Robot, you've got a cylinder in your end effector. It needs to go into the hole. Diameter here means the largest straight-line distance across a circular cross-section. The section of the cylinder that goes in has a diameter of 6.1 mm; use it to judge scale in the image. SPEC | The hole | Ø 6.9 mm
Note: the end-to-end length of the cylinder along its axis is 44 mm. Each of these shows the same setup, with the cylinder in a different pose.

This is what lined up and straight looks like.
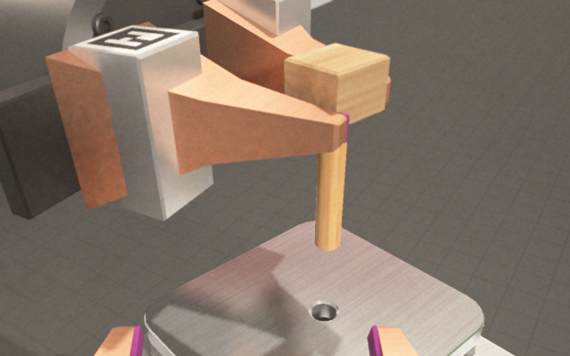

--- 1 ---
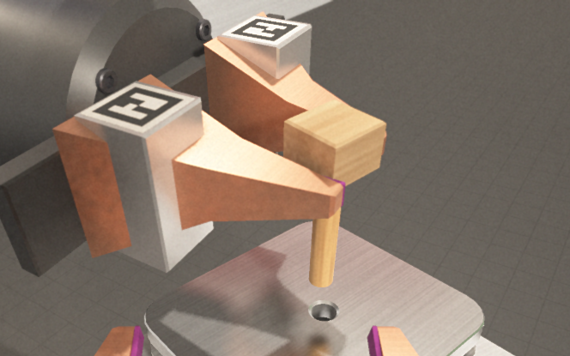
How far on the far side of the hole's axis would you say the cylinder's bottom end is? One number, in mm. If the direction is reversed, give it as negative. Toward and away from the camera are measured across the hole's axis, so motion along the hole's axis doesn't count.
-1
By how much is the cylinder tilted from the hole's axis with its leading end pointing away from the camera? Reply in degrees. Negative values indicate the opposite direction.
5
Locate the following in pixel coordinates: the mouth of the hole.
(323, 310)
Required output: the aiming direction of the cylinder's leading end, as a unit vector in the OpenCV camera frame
[0.03, 0.75, 0.66]

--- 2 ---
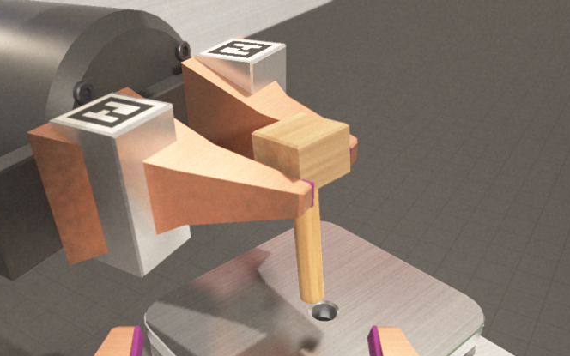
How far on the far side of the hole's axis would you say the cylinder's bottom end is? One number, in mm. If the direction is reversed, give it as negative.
-5
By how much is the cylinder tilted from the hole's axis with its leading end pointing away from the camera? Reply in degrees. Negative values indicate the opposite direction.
-2
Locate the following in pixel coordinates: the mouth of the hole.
(323, 310)
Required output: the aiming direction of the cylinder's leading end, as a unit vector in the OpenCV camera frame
[0.13, 0.83, 0.54]

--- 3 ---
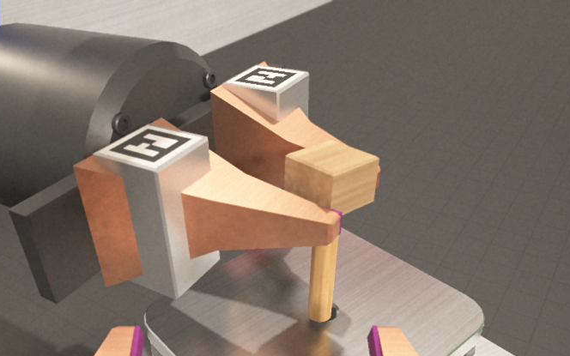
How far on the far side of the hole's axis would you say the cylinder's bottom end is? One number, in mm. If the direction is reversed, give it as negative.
-3
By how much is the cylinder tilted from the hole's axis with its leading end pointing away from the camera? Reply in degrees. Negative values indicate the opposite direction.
-4
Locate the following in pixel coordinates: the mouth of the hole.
(323, 310)
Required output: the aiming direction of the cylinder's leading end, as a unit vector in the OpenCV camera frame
[0.01, 0.84, 0.53]

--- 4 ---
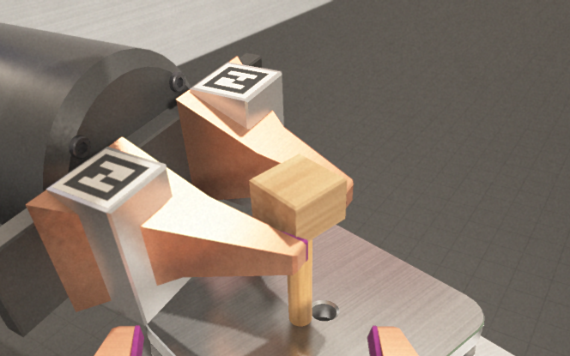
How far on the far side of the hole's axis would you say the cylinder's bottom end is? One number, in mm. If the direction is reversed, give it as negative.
-4
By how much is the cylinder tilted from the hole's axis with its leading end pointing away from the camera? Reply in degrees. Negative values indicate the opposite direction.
7
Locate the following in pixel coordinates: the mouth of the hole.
(323, 310)
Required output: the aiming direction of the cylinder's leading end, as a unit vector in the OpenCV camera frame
[0.09, 0.73, 0.68]

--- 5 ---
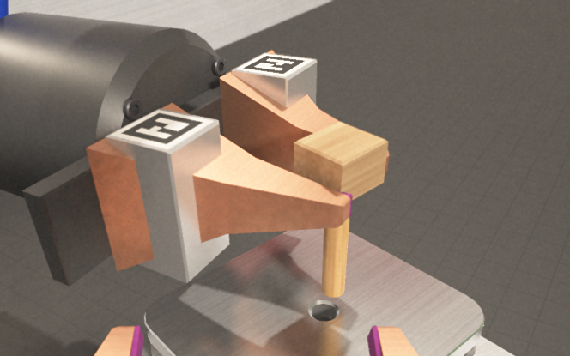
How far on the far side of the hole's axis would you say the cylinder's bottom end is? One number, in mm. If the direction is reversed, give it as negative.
4
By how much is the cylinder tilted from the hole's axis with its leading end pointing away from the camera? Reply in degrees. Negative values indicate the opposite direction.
3
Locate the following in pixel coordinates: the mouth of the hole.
(323, 310)
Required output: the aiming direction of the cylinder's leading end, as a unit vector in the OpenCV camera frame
[0.07, 0.78, 0.63]

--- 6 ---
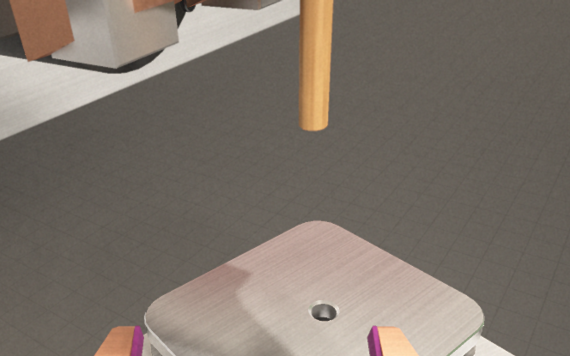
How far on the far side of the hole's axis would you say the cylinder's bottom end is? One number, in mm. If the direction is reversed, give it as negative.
1
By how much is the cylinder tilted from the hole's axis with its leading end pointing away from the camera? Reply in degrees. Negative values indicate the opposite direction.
0
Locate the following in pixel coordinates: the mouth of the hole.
(323, 310)
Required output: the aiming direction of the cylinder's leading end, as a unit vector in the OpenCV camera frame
[0.05, 0.80, 0.59]

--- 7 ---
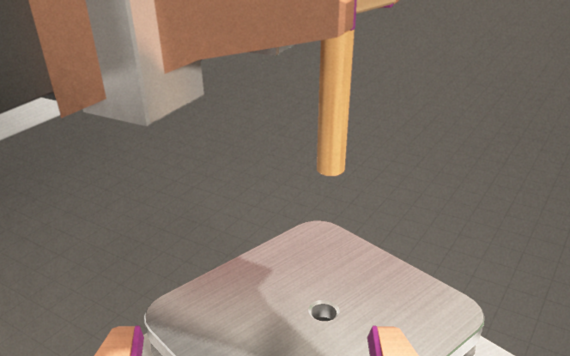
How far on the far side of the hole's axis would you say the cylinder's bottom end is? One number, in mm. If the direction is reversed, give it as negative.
0
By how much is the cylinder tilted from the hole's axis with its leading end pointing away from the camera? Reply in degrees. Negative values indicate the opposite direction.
0
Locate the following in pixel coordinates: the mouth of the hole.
(323, 310)
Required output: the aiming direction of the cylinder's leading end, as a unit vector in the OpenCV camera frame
[0.05, 0.80, 0.59]
